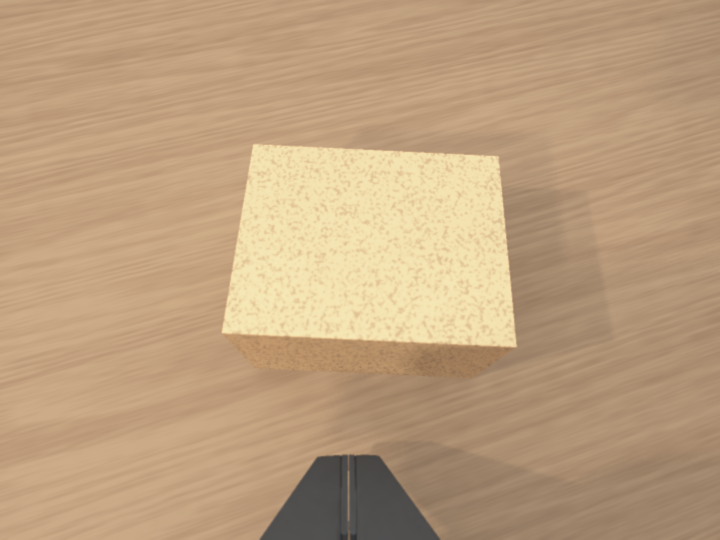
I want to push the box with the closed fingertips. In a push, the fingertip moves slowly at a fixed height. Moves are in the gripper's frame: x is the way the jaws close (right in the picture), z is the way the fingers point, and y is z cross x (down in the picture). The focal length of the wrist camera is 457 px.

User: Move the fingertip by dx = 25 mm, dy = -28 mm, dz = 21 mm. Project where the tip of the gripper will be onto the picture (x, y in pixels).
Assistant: (435, 327)

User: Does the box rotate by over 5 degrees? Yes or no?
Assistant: Yes
